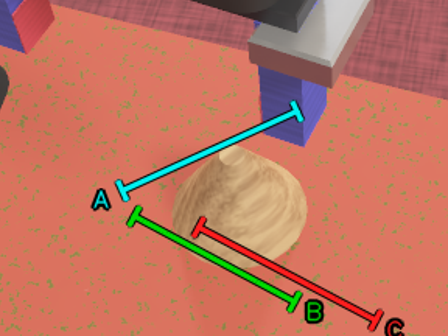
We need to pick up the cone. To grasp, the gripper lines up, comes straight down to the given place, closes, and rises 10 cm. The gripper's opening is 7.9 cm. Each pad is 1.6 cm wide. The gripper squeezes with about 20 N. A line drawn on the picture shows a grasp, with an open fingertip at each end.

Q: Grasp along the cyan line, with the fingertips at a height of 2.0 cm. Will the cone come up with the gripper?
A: No
